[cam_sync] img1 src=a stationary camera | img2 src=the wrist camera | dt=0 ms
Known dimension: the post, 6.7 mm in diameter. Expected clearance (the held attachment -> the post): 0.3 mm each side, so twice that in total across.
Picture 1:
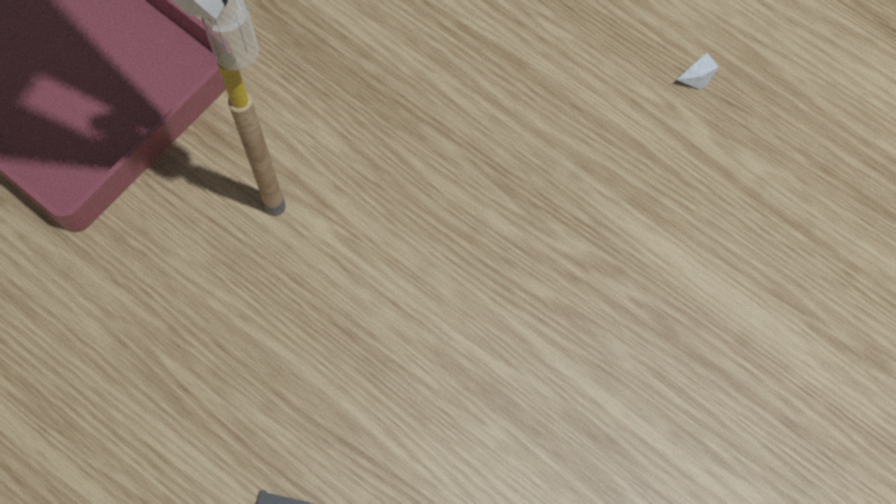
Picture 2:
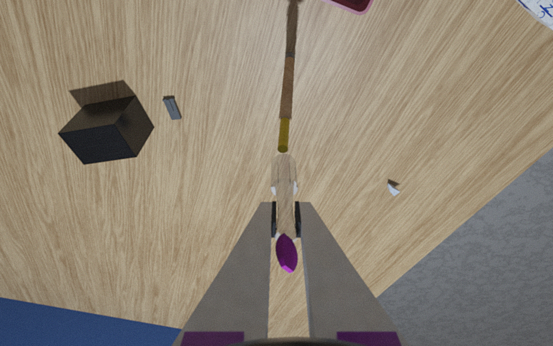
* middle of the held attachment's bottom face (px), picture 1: (236, 51)
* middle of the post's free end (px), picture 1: (226, 61)
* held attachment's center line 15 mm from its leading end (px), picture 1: (228, 26)
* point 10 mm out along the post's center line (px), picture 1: (221, 46)
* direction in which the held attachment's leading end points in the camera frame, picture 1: [0.01, 0.41, 0.91]
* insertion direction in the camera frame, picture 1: [-0.02, 0.33, 0.94]
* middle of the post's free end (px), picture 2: (282, 149)
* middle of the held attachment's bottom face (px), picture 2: (283, 163)
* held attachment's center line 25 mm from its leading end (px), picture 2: (284, 191)
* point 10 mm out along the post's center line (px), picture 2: (281, 159)
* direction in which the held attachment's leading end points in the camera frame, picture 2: [-0.01, -0.64, 0.77]
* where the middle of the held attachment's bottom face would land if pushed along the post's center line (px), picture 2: (284, 155)
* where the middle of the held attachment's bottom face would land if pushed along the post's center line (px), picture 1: (240, 63)
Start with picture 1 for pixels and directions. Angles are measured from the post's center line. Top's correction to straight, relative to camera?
5° toward the camera.
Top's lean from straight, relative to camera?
5° away from the camera.
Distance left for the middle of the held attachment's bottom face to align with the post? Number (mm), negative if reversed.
4
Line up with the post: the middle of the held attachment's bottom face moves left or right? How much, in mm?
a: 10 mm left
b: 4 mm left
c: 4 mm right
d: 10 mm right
b
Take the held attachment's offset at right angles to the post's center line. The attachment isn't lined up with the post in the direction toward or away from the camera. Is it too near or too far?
Too near
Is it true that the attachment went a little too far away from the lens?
No
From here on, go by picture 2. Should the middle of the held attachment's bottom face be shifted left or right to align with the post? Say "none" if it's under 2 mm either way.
none
